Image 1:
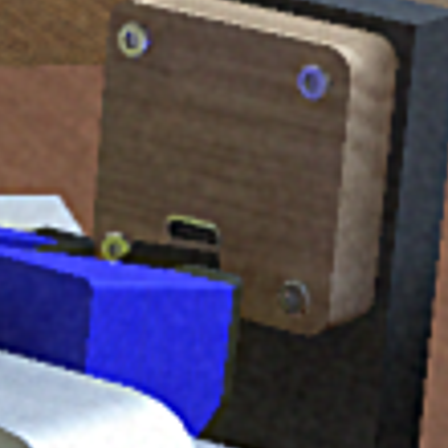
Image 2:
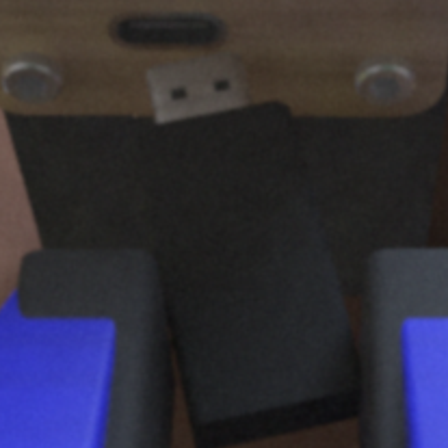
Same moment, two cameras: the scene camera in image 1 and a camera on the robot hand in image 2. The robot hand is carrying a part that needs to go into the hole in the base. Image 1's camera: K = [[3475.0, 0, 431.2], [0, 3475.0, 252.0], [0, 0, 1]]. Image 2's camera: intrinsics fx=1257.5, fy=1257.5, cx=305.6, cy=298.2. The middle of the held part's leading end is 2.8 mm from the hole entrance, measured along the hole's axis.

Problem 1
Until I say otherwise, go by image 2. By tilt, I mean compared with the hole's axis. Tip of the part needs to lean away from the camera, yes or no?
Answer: Yes
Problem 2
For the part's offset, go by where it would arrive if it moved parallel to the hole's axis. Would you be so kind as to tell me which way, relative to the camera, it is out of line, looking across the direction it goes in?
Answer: Away from the camera
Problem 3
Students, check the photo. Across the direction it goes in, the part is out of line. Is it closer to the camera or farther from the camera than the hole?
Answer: Farther
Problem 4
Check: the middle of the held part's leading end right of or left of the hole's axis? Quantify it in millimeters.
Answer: right, 2.3 mm
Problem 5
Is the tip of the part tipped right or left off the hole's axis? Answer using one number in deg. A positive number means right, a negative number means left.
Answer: -15
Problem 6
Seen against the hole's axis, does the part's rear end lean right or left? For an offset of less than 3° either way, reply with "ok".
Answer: right
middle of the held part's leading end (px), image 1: [194, 248]
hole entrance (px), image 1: [193, 233]
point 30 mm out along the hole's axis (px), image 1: [72, 273]
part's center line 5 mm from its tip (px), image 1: [181, 262]
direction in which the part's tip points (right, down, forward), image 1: [0.29, -0.40, 0.87]
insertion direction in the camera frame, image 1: [0.50, -0.19, 0.84]
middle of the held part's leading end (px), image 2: [193, 65]
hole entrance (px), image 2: [167, 31]
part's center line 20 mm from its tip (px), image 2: [244, 274]
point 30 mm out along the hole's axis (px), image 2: [142, 329]
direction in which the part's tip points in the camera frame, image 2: [-0.24, -0.90, 0.38]
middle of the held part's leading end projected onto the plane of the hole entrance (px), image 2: [194, 41]
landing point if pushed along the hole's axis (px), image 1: [204, 244]
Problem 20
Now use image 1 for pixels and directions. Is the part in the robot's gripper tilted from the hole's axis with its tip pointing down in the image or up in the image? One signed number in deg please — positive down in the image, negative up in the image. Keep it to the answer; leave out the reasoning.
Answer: -16
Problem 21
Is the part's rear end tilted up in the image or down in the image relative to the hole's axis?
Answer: down
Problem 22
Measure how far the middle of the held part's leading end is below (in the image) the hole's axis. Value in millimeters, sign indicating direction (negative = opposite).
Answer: 2.0
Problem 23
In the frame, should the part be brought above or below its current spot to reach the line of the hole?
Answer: Above
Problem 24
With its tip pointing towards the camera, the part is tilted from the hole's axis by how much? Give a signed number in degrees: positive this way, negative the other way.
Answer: -8
